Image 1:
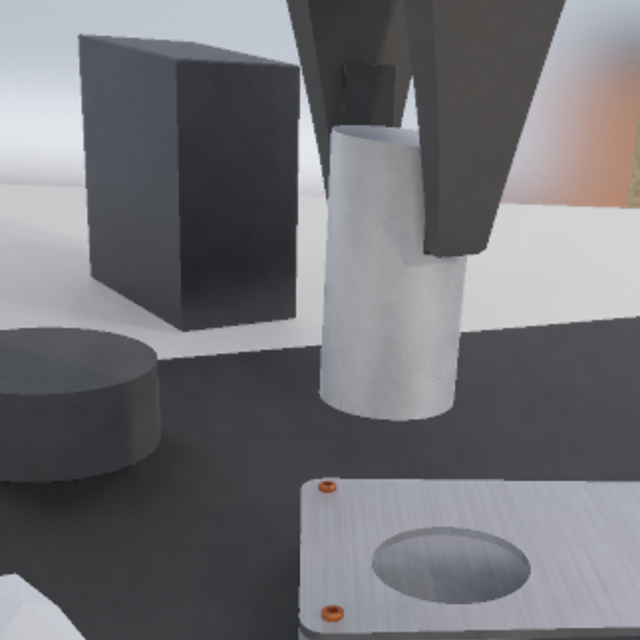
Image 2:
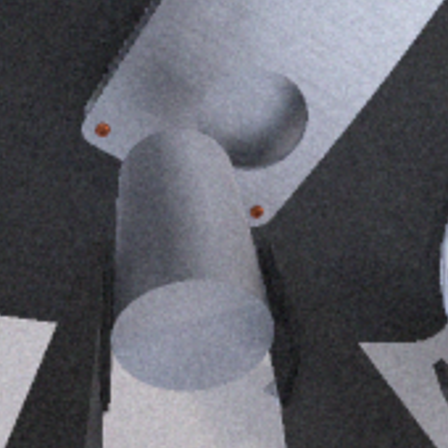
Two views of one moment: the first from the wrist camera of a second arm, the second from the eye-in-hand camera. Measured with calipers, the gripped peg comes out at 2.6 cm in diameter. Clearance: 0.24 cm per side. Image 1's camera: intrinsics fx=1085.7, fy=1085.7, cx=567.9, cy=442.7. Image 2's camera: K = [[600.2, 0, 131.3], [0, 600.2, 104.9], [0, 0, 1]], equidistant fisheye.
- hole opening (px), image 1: (451, 563)
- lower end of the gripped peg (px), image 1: (387, 396)
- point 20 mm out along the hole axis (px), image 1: (459, 468)
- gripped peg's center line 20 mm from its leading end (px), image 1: (394, 297)
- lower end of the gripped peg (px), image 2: (176, 180)
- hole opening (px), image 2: (253, 121)
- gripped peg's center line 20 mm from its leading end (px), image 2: (182, 232)
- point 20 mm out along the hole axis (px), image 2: (267, 159)
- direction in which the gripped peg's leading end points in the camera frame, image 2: [0.01, -0.41, 0.91]
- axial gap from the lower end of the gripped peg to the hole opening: 27.2 mm
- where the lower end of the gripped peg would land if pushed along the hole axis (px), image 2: (170, 125)
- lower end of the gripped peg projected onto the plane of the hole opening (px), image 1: (380, 519)
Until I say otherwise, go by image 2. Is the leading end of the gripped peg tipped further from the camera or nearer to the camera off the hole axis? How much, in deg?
further, 1 degree
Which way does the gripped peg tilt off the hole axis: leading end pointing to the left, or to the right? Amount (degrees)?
0 degrees
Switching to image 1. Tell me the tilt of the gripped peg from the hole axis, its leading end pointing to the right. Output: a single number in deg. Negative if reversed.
-1
